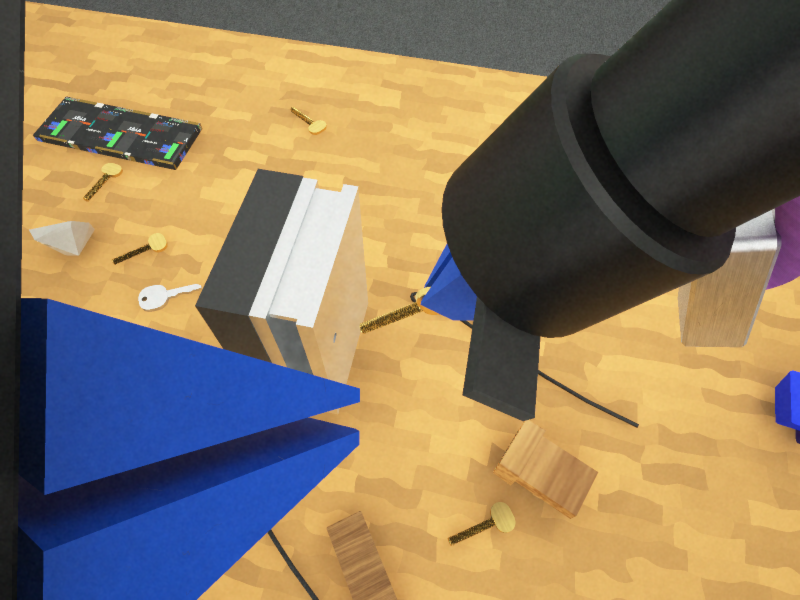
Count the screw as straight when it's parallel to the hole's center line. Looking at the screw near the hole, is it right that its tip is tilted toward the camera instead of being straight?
No
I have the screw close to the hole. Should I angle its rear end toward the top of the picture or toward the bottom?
Bottom
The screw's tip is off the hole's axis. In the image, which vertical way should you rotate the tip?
Up
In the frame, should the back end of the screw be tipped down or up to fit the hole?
down
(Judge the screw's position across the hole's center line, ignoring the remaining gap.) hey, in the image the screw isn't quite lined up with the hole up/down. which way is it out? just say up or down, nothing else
up
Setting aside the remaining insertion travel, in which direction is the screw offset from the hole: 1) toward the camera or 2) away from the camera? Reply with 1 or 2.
1
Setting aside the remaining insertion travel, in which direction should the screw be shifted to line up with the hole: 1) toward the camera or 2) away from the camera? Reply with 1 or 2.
2
